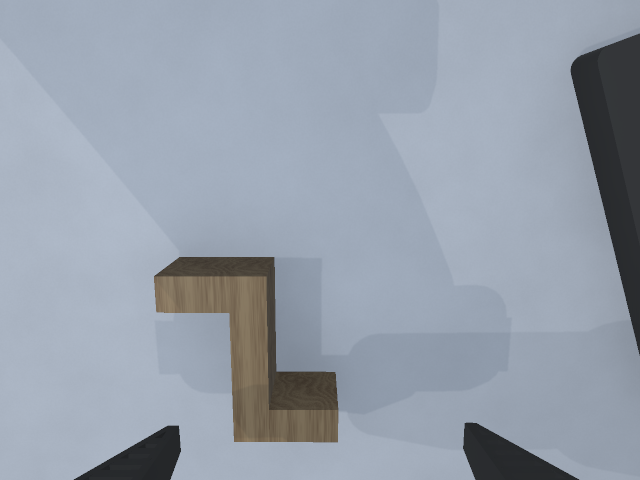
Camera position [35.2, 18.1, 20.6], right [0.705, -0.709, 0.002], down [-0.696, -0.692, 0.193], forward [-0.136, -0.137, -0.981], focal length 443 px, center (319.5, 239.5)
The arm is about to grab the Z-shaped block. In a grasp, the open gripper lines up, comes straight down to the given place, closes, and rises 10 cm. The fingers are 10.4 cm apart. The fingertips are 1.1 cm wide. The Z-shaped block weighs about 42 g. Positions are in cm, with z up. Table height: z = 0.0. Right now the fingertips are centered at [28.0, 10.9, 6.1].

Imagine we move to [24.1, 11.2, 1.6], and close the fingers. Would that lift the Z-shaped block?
No

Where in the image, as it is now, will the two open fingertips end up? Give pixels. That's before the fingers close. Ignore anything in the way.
[148, 427] and [367, 425]

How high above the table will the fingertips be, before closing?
1.6 cm

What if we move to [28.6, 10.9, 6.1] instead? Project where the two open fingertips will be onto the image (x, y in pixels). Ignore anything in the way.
[190, 427] and [476, 425]
